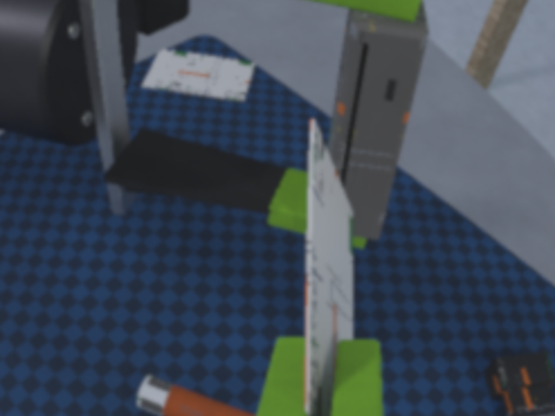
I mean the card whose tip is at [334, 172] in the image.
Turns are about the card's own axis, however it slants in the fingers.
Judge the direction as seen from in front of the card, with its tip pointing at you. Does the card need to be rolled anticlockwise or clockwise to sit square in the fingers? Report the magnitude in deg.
anticlockwise, 8°
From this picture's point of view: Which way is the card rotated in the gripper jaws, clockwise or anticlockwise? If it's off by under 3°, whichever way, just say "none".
anticlockwise
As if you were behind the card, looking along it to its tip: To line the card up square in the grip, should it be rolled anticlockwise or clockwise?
clockwise
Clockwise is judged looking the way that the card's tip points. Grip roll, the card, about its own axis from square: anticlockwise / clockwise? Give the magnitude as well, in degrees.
anticlockwise, 8°
